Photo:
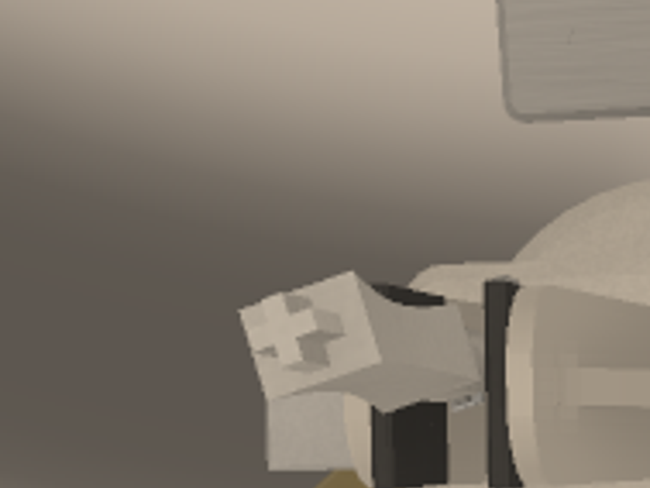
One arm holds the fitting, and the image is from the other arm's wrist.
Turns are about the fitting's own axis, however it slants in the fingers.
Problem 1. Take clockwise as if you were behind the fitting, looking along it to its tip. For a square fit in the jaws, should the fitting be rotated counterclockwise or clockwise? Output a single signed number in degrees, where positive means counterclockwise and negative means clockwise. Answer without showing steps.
17
